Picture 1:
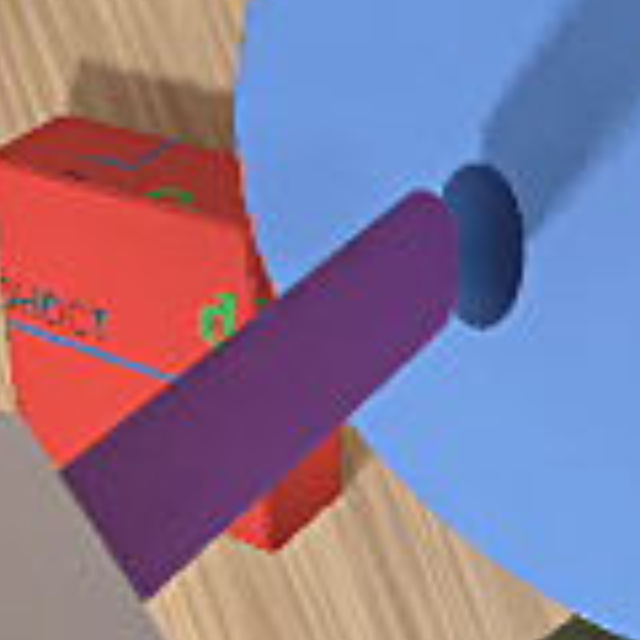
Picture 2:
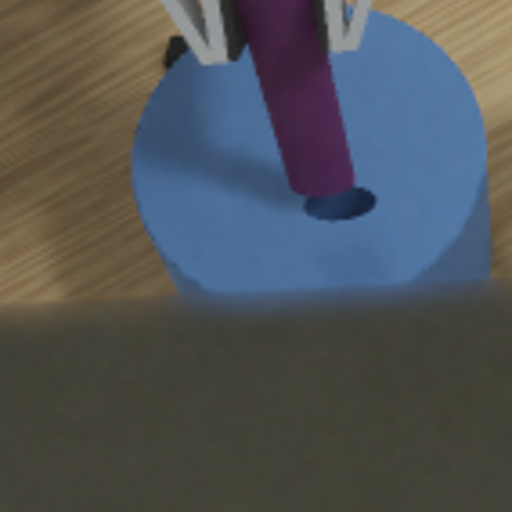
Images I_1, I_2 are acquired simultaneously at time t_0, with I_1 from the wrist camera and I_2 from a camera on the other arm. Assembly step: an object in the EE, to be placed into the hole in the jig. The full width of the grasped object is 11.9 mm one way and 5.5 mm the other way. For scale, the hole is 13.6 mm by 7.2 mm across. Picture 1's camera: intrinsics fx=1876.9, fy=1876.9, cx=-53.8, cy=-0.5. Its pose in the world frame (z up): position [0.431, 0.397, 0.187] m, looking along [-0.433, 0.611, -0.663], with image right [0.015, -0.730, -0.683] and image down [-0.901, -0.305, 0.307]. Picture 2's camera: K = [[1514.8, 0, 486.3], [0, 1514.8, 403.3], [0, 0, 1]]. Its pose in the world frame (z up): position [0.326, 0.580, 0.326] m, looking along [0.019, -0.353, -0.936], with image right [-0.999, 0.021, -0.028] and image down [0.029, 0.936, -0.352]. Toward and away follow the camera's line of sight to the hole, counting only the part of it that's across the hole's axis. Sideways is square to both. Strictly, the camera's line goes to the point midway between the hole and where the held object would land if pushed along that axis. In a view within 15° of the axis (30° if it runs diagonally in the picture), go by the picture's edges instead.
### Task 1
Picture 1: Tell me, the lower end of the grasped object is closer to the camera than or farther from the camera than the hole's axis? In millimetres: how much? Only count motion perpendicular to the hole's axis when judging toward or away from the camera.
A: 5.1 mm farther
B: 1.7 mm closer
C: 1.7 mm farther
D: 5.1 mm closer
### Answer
B
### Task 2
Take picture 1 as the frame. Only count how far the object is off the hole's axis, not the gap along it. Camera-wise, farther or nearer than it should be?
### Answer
Nearer
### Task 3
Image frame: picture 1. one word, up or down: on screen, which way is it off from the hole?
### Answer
up
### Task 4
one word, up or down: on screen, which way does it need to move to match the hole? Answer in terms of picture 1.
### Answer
down
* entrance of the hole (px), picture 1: (478,246)
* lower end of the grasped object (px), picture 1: (422,265)
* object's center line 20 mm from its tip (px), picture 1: (264,400)
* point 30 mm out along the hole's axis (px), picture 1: (235,440)
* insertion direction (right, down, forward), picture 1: [0.68, -0.31, 0.66]
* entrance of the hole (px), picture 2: (340,203)
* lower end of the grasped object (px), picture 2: (322,183)
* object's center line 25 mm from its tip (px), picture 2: (302,104)
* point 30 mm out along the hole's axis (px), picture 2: (318,117)
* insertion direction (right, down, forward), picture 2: [0.03, 0.35, 0.94]
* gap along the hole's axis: 8.1 mm
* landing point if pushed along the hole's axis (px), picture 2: (328,204)
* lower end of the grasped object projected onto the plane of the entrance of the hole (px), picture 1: (480,220)
